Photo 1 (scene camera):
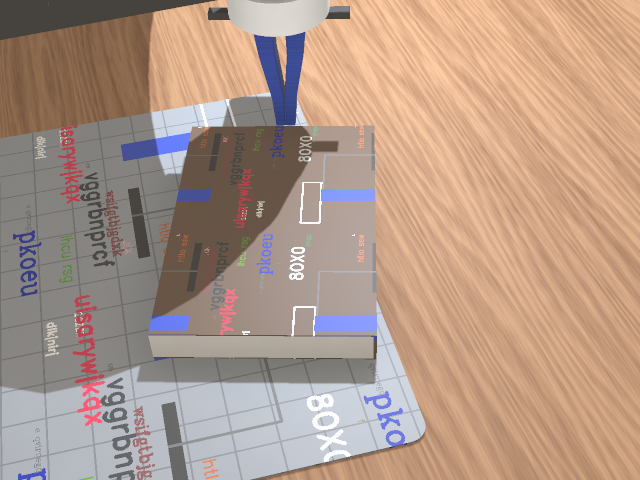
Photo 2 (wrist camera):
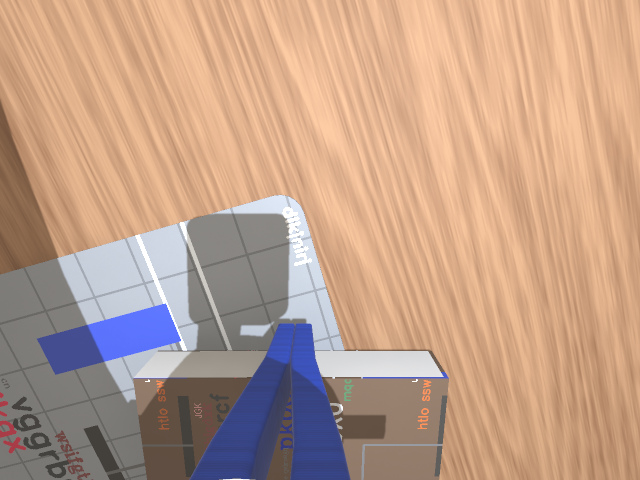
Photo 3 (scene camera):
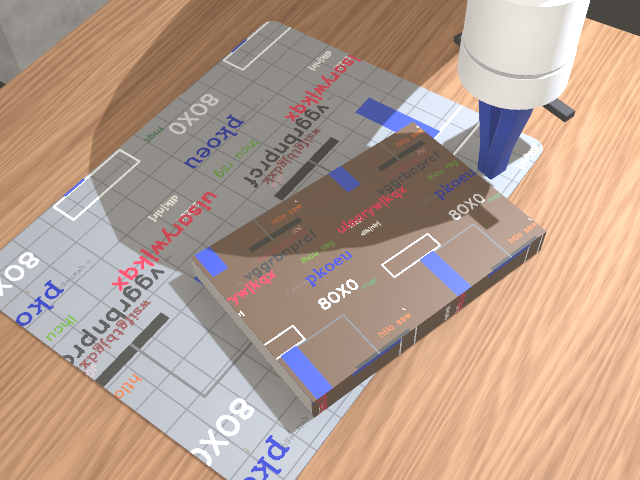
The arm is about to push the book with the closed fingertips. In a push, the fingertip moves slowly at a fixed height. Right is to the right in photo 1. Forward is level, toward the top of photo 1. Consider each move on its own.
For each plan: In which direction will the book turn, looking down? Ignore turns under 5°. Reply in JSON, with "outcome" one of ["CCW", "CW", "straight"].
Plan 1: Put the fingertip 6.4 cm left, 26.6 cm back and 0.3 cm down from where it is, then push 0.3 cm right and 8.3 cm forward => {"outcome": "CW"}
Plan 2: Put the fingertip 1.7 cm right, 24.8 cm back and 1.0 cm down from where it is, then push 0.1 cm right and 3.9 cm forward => {"outcome": "straight"}
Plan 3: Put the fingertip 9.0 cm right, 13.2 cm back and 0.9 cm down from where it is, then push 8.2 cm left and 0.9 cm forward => {"outcome": "straight"}
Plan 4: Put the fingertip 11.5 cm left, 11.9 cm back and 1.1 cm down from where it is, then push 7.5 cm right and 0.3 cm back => {"outcome": "straight"}
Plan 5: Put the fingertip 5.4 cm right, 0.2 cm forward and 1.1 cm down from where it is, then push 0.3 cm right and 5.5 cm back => {"outcome": "CW"}
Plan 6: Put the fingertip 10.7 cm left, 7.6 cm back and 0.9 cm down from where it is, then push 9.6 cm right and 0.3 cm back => {"outcome": "CW"}
